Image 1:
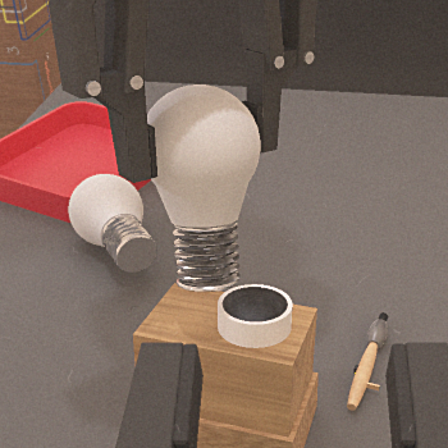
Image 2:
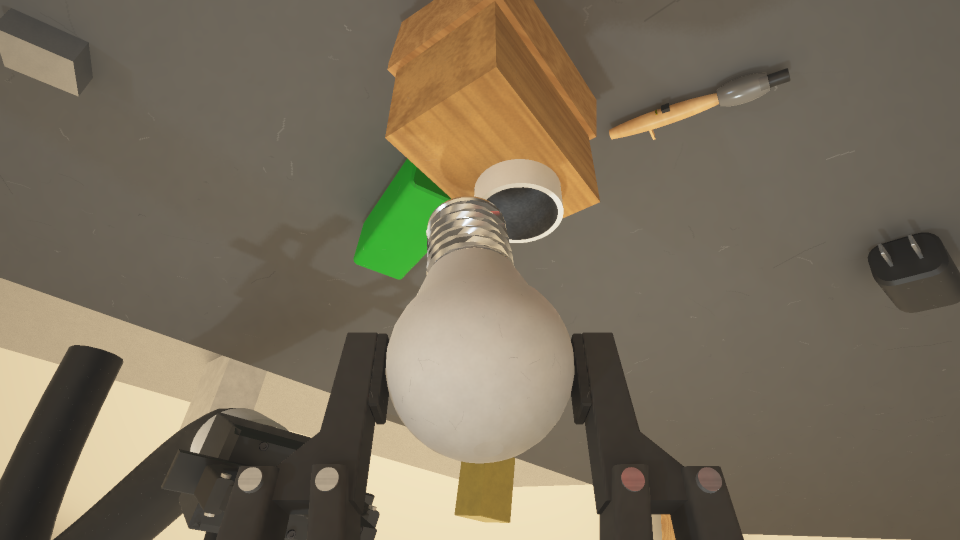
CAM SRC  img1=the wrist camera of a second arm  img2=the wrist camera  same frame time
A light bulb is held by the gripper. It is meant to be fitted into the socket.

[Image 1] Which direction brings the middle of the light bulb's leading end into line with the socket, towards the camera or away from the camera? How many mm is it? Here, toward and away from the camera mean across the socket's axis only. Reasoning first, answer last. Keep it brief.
Image 1: leading end at [208, 282], socket at [255, 303]
Image 2: leading end at [466, 227], socket at [518, 215]
Let g be the gap along the axis, d the offset away from image 1's camera, and s the offset to the right in image 1
s ≈ -19.0 mm
In image 1 it looks 8.0 mm out along the axis: 0.84 g + 0.54 d + 0.02 s = 8.0
In image 2 it looks 2.9 mm out along the axis: 0.75 g - 0.5 d + 0.44 s = 2.9
Solving: g = 12.4 mm, d = -3.8 mm
Answer: 3.8 mm away
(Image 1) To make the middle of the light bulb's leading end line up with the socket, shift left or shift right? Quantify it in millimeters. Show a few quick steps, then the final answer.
Leading end at [208, 282], socket at [255, 303]
Gap along the axis ≈ 12.4 mm
Pushed straight in, it lands at [208, 308]
Its miss has a component of 46.4 px left
Scale that way ≈ 2.44 px/mm
Offset = 46.4 / 2.44 = 19.0 mm
Answer: 19.0 mm right
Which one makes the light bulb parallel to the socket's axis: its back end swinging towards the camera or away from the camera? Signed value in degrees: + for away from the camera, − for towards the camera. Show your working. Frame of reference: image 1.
If it were straight, the light bulb would be seen about 59° from end-on
It's seen about 72° from end-on
Its back end leans 72 - 59 = 13° away from the camera, so its leading end points towards the camera
Answer: -13
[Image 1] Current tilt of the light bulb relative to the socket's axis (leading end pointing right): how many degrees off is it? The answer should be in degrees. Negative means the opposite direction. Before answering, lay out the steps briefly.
Leading end at [208, 282]
50 mm back along its center line: [201, 157]
If it were straight, that would be at [206, 165]
The difference has a component of 6.6 px left
At about 2.7 px/mm, that's 6.6 / 2.7 = 2.4 mm
Its back end leans asin(2.4 / 50) = 3° that way, so its leading end points right
Answer: 3
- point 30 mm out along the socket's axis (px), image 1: [256, 239]
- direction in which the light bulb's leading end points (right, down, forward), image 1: [0.02, 0.96, 0.28]
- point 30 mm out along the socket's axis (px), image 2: [522, 286]
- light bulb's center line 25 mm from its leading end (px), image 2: [471, 280]
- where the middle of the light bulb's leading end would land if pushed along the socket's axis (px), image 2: [467, 199]
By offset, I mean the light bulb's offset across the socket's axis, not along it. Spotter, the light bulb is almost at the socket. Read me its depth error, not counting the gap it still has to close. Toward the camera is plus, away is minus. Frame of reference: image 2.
+8.4 mm
